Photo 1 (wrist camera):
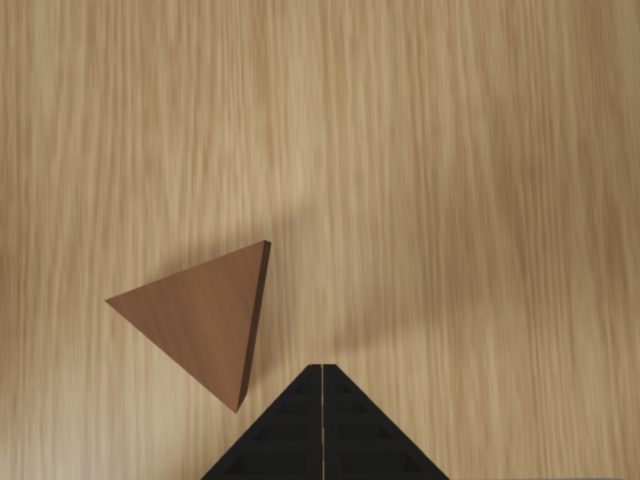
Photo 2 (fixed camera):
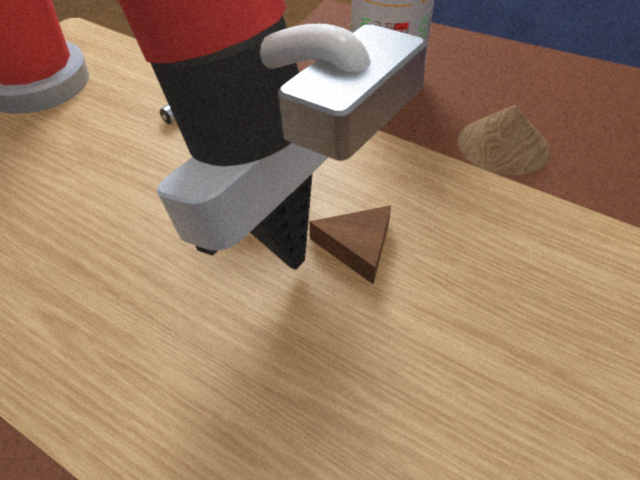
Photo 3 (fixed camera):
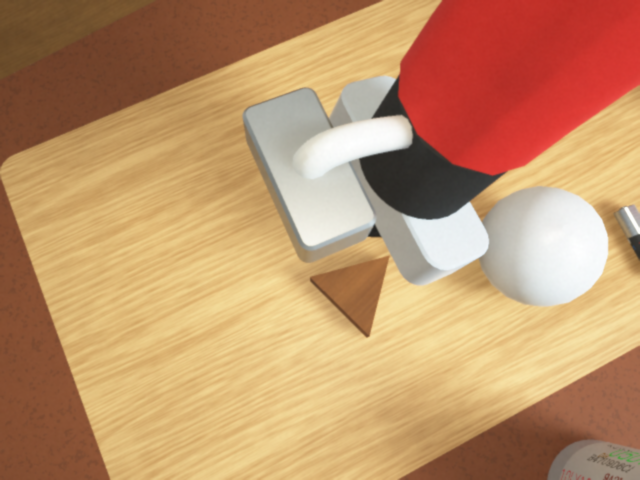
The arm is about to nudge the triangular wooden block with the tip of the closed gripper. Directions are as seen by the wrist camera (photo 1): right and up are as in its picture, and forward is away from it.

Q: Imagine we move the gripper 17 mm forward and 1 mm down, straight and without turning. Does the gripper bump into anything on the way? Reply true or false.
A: true
